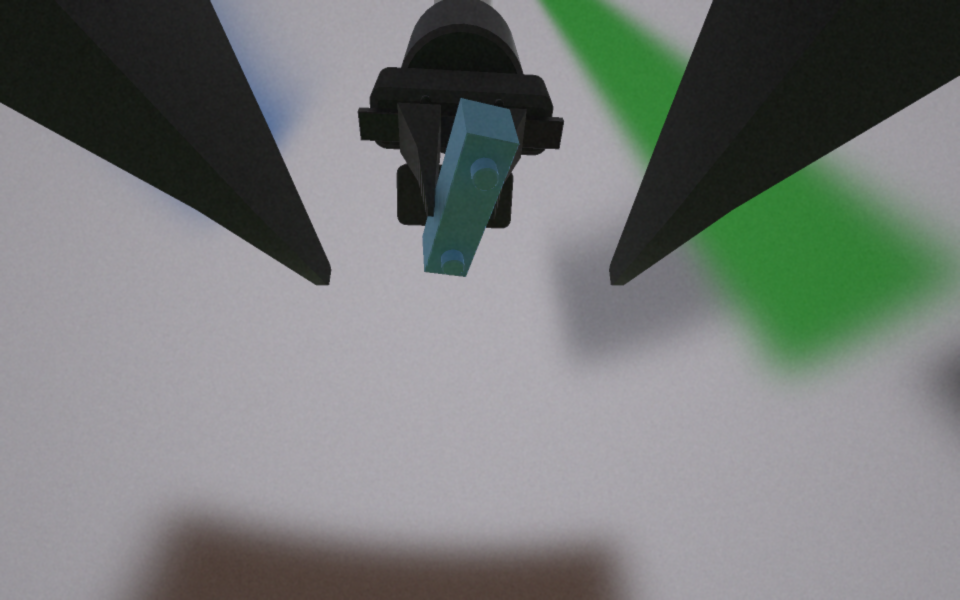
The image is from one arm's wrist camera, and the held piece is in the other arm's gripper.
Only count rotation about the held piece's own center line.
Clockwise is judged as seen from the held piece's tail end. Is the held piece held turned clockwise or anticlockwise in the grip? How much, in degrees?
13.4 degrees anticlockwise
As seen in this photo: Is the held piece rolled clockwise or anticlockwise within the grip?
Clockwise
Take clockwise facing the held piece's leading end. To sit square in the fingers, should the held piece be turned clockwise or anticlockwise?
Anticlockwise
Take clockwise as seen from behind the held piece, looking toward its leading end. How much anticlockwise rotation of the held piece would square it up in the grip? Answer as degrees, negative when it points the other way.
-13.4
